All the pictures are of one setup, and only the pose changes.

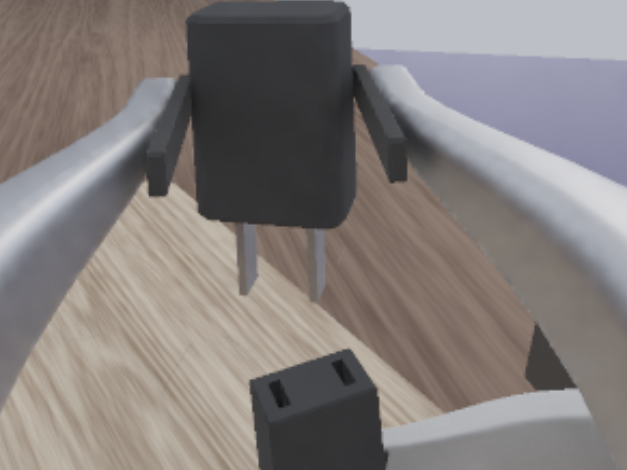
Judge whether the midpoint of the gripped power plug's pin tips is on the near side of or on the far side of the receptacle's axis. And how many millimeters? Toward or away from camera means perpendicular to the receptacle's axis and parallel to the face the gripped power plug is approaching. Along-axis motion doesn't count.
3.0 mm to the near side
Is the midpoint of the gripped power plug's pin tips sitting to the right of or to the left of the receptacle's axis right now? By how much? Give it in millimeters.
3.4 mm left
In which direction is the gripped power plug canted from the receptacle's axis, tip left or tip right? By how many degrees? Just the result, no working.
3° left
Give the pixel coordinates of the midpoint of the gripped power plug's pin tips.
(283, 290)
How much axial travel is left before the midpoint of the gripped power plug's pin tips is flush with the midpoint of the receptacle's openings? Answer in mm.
20.5 mm

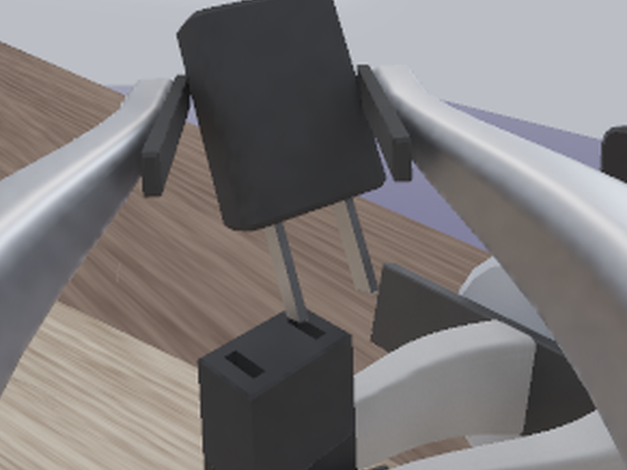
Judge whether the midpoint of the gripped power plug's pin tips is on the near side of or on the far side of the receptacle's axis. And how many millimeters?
4.6 mm to the far side
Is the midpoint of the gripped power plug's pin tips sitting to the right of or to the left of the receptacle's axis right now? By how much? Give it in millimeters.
9.4 mm right
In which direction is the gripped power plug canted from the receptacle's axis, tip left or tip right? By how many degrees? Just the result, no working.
13° right
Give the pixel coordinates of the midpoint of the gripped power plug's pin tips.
(333, 305)
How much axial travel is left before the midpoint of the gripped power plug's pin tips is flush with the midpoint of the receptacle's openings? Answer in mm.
3.2 mm

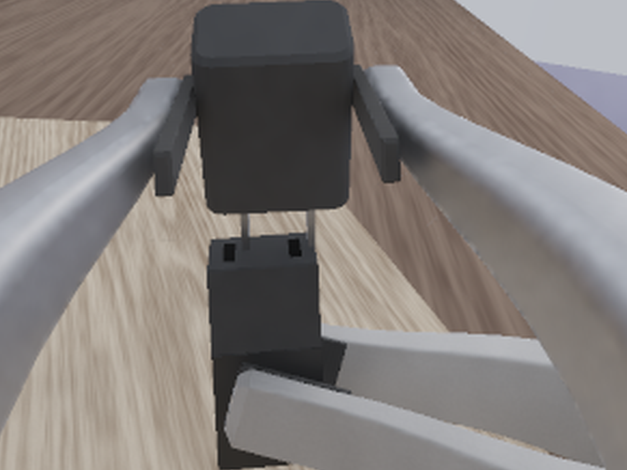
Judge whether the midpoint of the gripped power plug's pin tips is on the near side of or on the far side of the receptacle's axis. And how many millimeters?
2.3 mm to the far side
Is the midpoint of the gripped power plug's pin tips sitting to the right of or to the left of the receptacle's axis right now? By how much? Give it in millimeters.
3.4 mm right
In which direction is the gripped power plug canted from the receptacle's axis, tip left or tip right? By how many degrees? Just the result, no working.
0°
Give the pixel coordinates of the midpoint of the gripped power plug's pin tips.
(278, 236)
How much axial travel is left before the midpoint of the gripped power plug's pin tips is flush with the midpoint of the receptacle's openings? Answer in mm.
1.4 mm

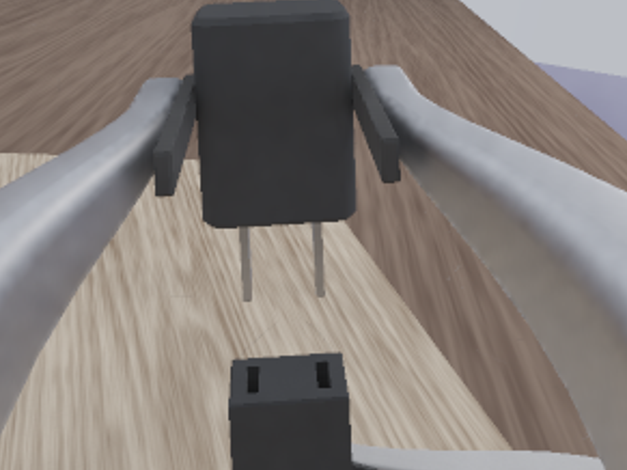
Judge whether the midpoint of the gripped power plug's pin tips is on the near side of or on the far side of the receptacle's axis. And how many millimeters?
0.0 mm
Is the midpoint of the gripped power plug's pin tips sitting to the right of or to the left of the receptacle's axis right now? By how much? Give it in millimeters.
0.0 mm
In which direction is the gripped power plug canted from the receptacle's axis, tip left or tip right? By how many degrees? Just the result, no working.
0°
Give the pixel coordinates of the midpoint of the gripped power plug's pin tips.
(283, 290)
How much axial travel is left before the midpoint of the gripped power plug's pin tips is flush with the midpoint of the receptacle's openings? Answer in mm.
16.4 mm

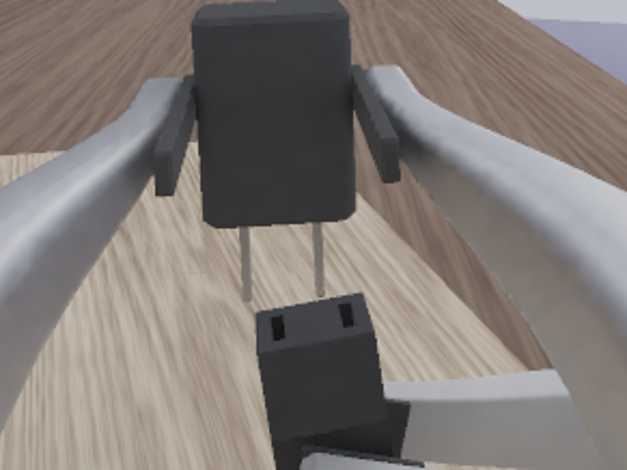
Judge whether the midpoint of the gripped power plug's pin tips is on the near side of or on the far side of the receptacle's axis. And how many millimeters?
1.3 mm to the near side
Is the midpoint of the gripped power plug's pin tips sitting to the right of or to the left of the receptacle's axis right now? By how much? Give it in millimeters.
4.2 mm left
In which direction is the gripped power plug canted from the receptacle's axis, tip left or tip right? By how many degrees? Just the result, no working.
6° left
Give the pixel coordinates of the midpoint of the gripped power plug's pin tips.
(283, 290)
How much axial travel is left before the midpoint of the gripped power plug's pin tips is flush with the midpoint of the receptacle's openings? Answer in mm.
7.6 mm

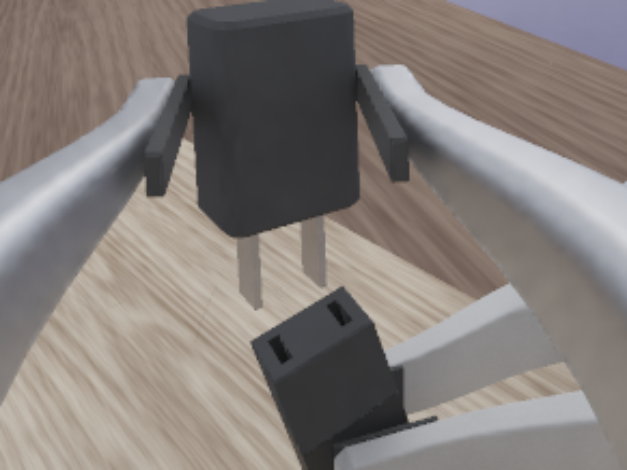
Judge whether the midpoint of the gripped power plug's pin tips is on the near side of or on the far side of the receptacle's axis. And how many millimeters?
3.6 mm to the near side
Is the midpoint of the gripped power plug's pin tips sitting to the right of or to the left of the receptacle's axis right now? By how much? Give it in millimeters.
1.9 mm left
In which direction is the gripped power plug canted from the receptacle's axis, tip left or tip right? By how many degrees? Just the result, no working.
17° left
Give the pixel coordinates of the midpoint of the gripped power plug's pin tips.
(283, 290)
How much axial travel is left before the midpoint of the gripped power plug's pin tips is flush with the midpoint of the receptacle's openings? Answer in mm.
12.8 mm

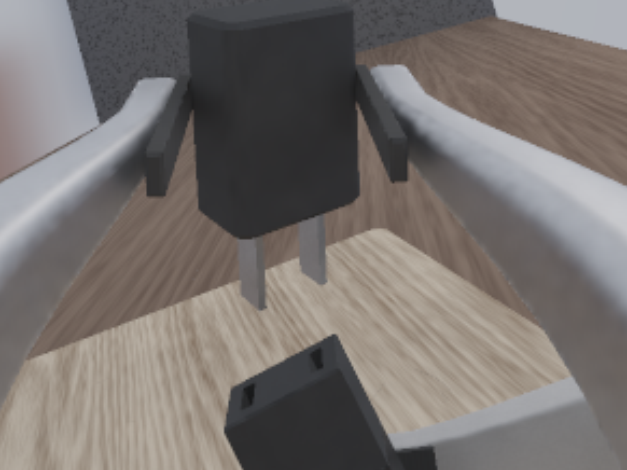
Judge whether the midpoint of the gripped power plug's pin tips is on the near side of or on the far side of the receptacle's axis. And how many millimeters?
6.0 mm to the far side
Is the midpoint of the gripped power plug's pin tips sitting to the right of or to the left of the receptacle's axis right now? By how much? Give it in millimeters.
6.9 mm right
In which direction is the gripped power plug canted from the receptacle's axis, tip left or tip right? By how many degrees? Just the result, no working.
22° left
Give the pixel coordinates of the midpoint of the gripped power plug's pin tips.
(284, 290)
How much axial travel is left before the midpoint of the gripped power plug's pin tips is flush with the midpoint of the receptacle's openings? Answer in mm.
10.1 mm

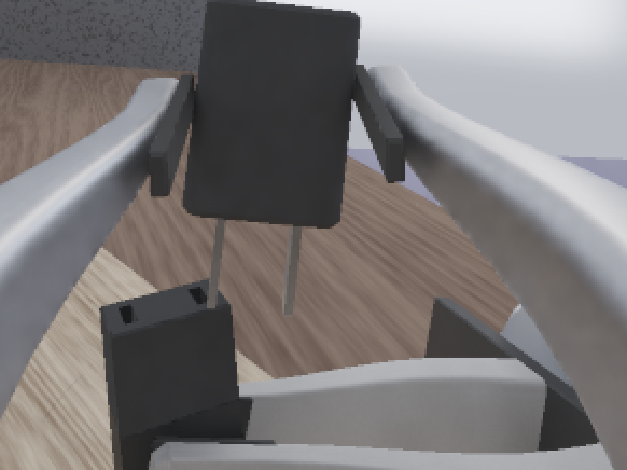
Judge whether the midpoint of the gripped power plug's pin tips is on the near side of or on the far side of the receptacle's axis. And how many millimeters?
9.9 mm to the near side
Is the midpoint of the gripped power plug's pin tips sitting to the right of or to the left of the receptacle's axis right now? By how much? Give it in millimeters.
14.4 mm right
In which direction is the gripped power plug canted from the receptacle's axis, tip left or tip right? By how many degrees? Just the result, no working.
12° left
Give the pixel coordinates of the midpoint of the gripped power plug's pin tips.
(249, 306)
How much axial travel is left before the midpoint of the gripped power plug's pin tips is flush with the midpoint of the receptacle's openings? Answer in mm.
1.7 mm
